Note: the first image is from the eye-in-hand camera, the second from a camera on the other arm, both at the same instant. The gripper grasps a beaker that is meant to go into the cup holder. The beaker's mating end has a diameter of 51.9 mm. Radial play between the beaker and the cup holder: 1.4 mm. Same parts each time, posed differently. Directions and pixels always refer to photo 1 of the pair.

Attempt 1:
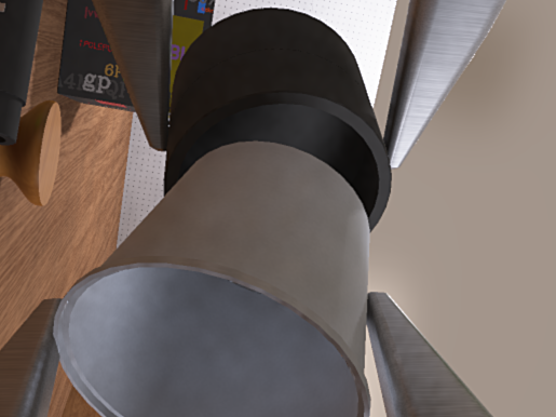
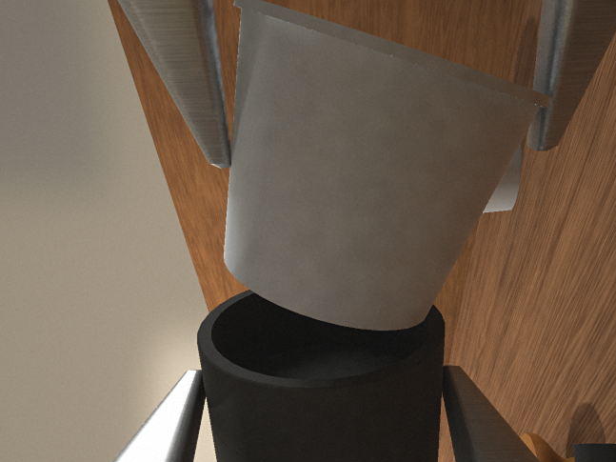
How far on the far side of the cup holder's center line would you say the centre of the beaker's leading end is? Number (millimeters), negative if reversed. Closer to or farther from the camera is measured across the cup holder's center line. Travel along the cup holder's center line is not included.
2.7
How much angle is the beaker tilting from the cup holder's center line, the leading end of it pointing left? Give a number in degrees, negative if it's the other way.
-18
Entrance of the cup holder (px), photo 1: (278, 194)
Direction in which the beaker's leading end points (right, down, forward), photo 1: [0.27, -0.66, 0.70]

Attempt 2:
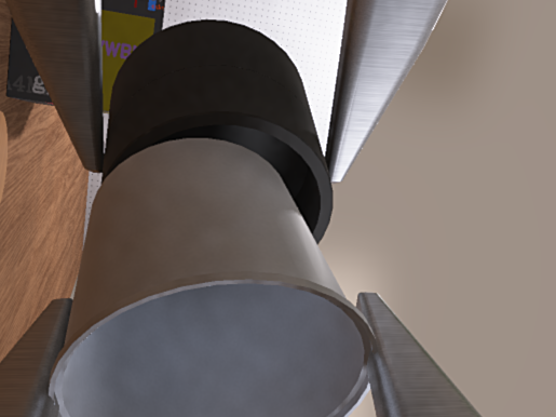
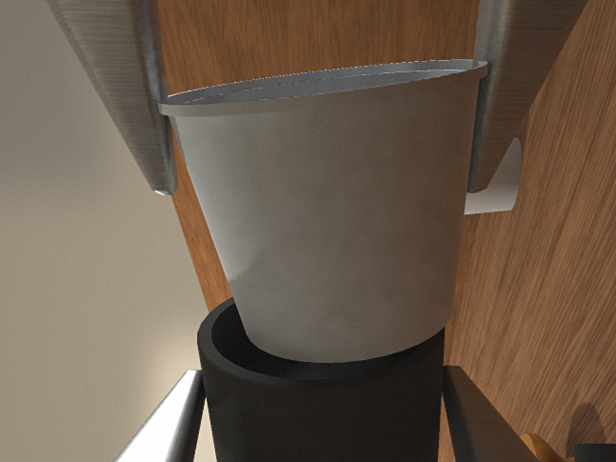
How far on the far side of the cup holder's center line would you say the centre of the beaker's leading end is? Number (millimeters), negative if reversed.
-0.1
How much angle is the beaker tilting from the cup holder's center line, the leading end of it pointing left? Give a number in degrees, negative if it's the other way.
4
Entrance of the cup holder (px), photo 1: (218, 214)
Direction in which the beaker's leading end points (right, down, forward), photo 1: [-0.17, -0.71, 0.68]
